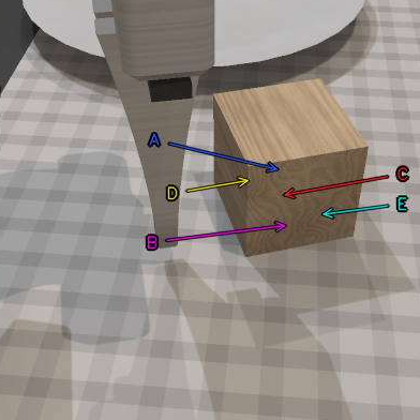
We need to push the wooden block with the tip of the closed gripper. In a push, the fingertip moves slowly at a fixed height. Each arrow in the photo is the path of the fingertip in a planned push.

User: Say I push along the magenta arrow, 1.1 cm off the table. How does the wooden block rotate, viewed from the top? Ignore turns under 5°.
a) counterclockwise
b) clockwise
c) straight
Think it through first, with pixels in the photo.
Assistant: The push goes from [166, 240] to [284, 225].
In the photo, it goes mostly right.
The center of mass is at [283, 165]. Projected to the push's height, it's at [281, 191].
The push's line passes below the center of mass.
Pushing right, below the center of mass, turns it counterclockwise.
Answer: a
